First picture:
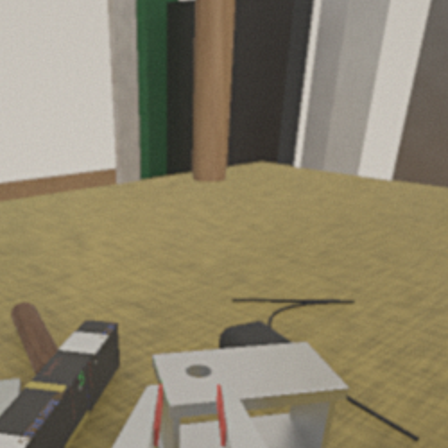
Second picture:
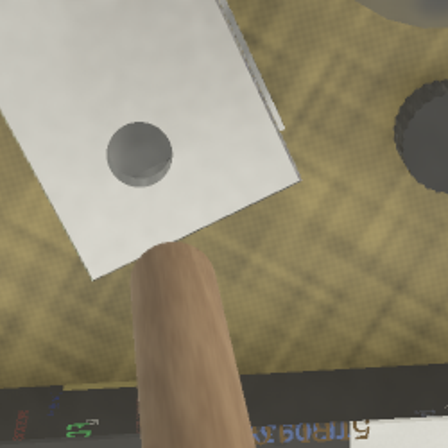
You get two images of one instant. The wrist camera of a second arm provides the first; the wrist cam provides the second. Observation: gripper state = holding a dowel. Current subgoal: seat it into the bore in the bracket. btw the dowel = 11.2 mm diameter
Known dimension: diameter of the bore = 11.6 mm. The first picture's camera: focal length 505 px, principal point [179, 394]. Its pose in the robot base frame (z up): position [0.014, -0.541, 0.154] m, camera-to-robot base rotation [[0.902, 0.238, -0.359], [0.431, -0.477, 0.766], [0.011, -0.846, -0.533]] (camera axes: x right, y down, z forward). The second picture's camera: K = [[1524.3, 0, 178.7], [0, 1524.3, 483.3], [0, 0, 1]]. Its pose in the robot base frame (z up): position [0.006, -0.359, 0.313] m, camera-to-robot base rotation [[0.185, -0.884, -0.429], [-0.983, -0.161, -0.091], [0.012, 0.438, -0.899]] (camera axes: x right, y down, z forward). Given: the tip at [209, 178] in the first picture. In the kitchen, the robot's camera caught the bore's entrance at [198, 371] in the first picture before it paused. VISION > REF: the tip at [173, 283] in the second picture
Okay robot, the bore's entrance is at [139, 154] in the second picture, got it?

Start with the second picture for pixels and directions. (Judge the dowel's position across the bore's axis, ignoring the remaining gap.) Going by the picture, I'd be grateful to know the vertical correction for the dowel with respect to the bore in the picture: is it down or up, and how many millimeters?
Down, 2 mm

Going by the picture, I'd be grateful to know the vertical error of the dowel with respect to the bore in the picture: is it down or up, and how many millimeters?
Up, 2 mm

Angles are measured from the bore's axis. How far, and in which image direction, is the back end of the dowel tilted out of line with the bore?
2° to the right

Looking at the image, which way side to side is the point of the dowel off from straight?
Left

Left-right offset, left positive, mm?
-5 mm

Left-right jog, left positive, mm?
5 mm
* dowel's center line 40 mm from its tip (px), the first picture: [214, 32]
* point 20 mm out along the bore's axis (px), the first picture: [200, 328]
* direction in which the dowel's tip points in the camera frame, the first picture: [0.00, 0.82, 0.57]
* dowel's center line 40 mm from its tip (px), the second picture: [191, 403]
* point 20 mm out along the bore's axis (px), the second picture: [138, 184]
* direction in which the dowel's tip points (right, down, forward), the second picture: [-0.05, -0.44, 0.90]
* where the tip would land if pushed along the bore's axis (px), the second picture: [169, 141]
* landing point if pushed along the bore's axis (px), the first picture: [201, 377]
